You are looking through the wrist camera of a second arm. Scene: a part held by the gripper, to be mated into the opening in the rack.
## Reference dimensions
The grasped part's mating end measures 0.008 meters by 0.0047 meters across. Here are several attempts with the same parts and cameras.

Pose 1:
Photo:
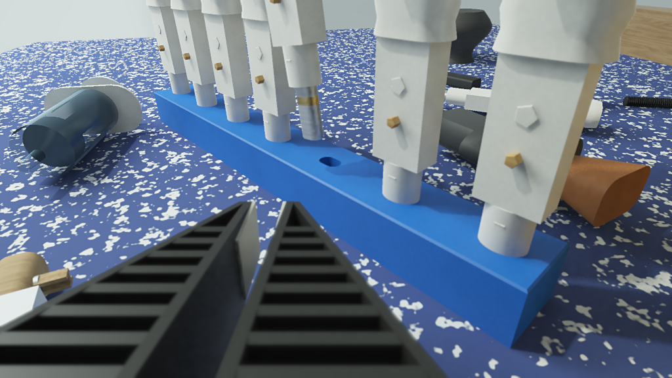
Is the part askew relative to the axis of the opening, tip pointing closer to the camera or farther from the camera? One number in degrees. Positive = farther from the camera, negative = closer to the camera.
-7
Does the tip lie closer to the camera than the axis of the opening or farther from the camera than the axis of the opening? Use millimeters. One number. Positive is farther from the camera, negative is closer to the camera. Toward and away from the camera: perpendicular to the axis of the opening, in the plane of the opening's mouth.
-5.4

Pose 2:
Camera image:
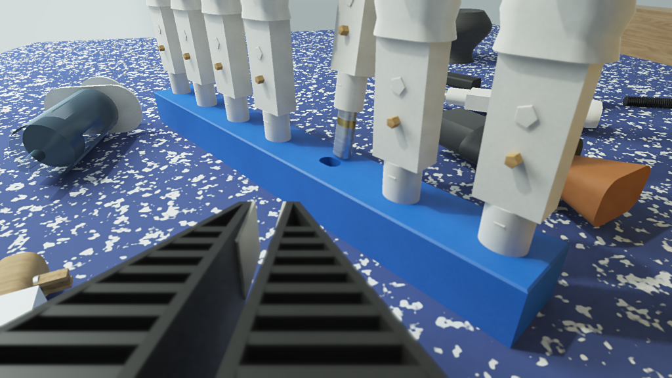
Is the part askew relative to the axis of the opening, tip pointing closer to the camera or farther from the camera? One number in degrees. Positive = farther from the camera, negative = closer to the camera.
-8
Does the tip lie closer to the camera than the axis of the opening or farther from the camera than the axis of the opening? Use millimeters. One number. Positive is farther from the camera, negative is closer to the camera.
3.4

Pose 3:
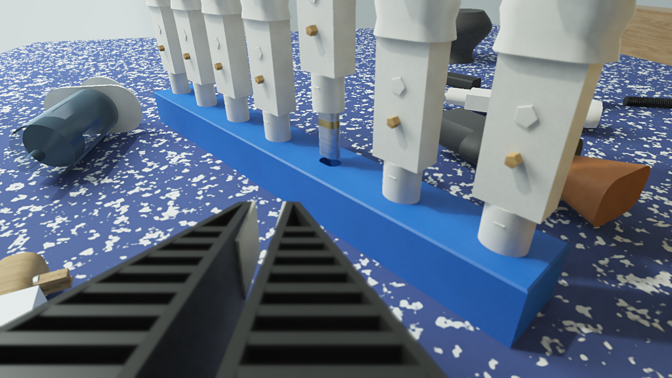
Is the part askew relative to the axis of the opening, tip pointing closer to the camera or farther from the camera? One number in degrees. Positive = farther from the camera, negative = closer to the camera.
0
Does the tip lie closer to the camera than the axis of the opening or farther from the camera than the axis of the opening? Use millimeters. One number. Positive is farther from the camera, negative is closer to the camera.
0.0

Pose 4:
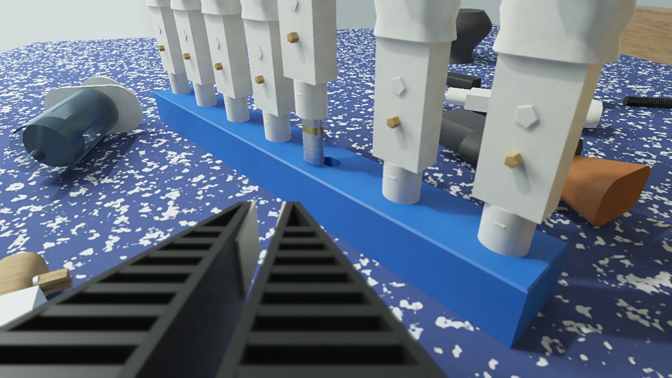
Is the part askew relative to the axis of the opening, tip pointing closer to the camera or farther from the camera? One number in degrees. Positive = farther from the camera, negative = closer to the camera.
0
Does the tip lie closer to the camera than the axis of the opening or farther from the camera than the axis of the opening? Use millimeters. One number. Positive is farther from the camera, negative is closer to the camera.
-0.5

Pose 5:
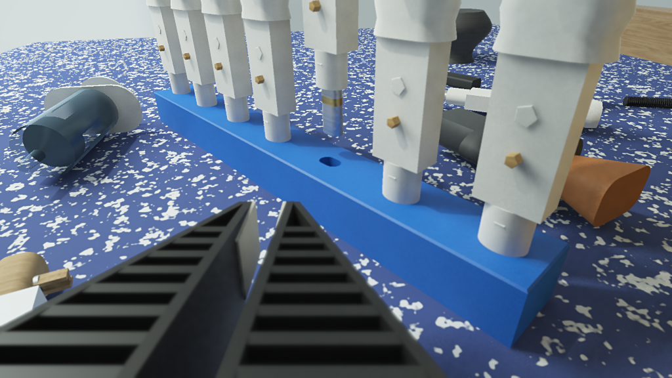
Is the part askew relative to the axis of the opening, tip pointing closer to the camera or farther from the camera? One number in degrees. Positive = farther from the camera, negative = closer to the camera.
2
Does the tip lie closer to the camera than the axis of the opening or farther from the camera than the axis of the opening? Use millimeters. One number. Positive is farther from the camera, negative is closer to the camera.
5.3

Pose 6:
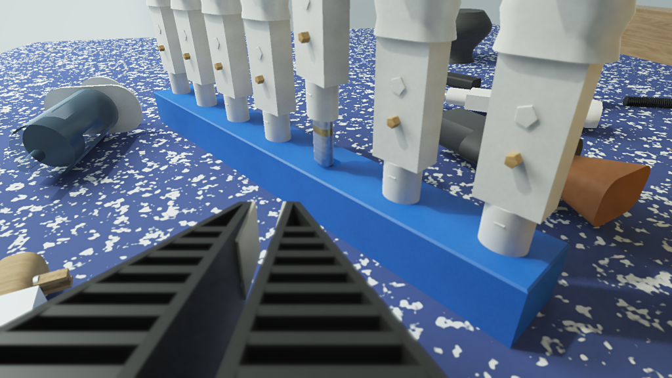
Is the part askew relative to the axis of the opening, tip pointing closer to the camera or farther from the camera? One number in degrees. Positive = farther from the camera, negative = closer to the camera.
4
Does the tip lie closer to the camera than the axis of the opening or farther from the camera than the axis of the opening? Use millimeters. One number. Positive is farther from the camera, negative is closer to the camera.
-2.5

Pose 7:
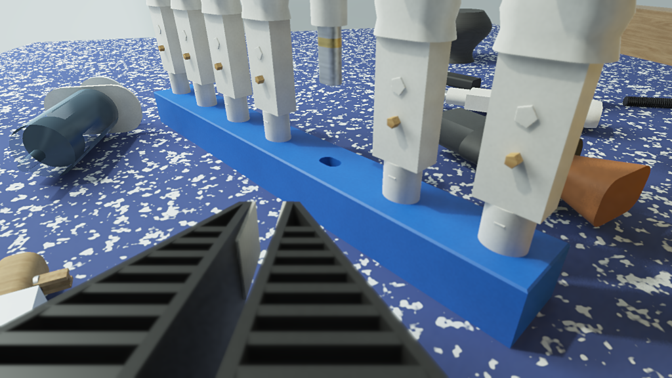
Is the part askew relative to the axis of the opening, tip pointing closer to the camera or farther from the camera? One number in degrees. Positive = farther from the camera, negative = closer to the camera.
0
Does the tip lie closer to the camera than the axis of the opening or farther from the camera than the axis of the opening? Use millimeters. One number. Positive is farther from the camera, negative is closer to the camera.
-1.6

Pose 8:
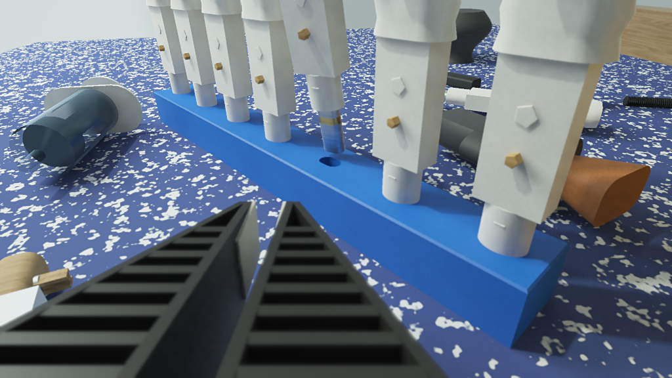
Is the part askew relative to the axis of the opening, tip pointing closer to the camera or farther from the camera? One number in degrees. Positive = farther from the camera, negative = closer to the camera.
5
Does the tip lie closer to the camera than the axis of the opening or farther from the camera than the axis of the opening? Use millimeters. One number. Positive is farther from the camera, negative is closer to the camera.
3.9
